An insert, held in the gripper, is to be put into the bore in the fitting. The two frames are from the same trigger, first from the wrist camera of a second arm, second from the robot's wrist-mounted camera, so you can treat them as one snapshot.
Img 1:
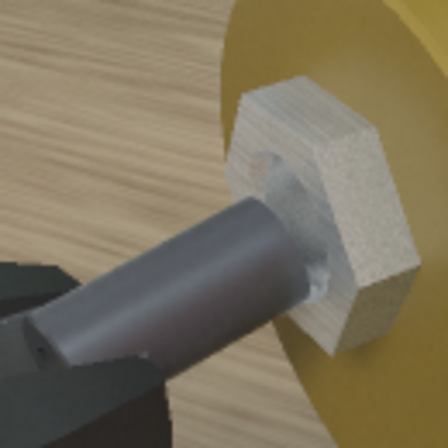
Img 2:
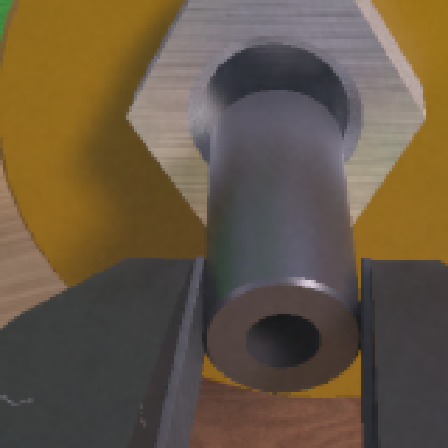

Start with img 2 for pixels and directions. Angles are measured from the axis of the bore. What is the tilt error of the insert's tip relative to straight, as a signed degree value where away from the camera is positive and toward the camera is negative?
-6.8°
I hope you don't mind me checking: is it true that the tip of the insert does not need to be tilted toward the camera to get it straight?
Yes
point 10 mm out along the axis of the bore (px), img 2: (268, 161)
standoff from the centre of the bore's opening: 2.1 mm
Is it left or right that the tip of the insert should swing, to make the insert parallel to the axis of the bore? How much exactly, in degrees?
right, 5.3 degrees
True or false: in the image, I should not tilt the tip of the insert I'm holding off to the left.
True
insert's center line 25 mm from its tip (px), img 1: (90, 353)
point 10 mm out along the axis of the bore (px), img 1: (211, 254)
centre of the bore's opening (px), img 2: (274, 117)
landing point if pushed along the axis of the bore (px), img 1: (290, 244)
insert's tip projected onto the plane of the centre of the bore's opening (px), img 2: (277, 136)
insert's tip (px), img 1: (274, 250)
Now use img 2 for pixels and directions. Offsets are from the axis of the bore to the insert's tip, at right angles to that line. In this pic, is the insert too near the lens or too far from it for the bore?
Too far
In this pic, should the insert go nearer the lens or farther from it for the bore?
Nearer
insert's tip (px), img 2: (276, 145)
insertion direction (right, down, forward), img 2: [0.00, -0.49, 0.87]
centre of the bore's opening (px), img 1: (287, 227)
